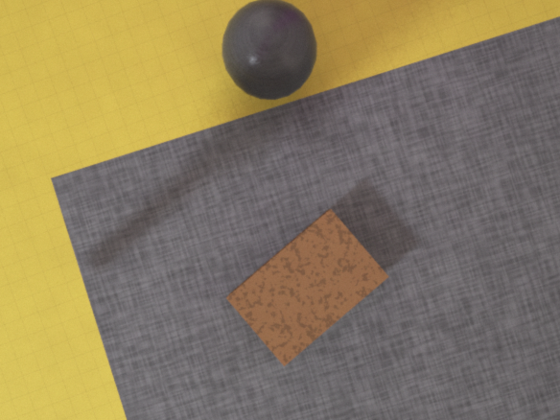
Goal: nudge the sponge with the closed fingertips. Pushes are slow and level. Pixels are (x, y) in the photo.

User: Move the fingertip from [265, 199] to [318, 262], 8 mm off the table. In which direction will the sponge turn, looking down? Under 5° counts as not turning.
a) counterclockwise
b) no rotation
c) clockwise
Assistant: c
